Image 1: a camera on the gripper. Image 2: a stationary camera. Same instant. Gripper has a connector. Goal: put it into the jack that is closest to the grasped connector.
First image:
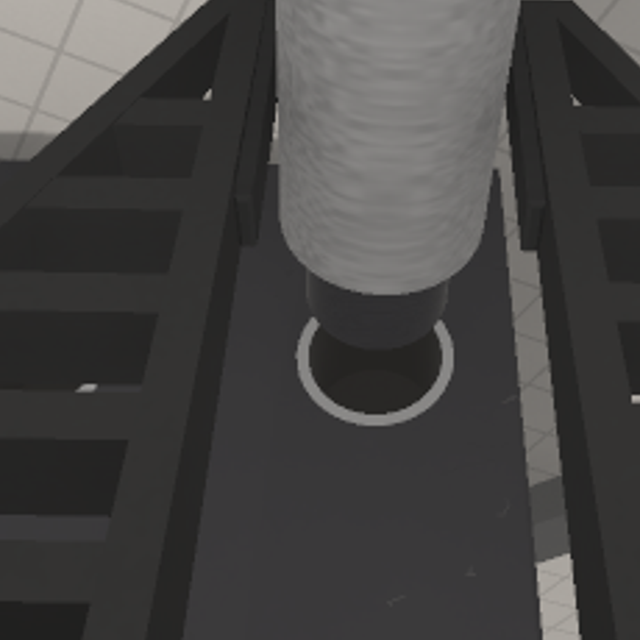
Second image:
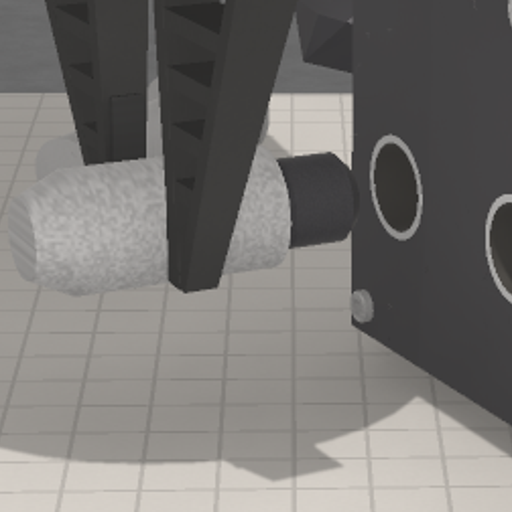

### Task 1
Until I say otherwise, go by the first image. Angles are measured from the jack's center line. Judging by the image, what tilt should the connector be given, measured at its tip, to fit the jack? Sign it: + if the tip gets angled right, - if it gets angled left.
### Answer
2.3°
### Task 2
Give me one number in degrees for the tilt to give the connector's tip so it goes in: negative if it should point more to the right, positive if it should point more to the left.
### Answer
-2.3°
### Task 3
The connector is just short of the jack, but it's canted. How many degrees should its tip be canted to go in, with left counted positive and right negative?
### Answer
-2.3°
